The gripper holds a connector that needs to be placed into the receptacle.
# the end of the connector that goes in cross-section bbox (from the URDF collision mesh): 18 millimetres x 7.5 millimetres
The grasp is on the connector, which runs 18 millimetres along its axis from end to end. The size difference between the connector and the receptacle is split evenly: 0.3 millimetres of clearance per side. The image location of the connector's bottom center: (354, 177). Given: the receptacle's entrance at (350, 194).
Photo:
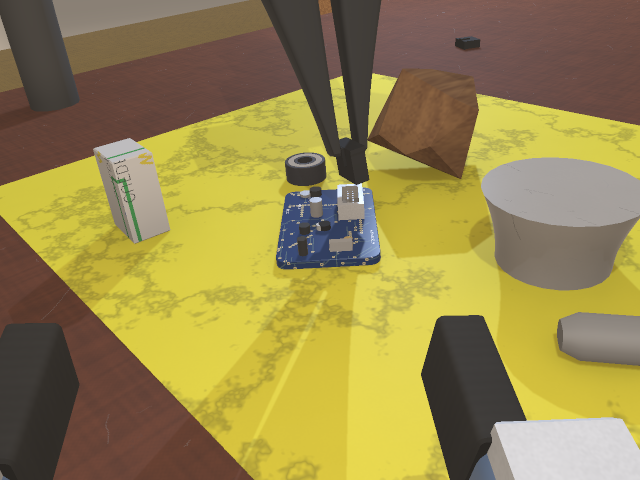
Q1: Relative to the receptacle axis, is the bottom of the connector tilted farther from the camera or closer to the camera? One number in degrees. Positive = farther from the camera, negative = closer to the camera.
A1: -2
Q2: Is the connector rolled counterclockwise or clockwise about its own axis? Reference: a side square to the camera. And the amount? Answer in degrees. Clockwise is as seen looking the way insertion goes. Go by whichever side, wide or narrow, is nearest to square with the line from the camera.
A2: 24 degrees counterclockwise
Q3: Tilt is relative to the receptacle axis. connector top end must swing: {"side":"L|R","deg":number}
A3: {"side":"R","deg":7}
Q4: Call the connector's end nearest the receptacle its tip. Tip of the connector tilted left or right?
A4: Right
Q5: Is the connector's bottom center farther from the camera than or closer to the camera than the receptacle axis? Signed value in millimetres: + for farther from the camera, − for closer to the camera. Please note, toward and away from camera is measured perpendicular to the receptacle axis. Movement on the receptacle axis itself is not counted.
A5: 1.5
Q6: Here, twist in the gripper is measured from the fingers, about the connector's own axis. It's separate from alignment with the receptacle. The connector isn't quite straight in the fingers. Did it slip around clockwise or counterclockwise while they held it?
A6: It slipped around counterclockwise, 6 degrees.
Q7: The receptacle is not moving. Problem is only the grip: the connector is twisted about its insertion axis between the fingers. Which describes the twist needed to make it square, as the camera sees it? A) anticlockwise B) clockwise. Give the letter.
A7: B
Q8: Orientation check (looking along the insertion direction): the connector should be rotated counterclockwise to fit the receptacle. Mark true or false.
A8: False
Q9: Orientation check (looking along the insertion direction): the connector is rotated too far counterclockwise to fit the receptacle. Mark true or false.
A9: True
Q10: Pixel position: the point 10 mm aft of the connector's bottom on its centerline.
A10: (350, 159)
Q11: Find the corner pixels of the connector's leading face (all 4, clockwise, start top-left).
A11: (339, 175), (352, 170), (369, 180), (356, 185)
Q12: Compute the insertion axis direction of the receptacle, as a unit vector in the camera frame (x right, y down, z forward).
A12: [0.08, 0.86, 0.51]
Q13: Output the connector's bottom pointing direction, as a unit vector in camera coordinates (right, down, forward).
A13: [0.19, 0.86, 0.47]
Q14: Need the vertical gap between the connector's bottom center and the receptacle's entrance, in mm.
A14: 7.9
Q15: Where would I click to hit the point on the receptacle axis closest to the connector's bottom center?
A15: (349, 179)
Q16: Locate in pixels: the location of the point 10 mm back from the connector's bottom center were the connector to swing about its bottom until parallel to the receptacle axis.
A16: (353, 159)
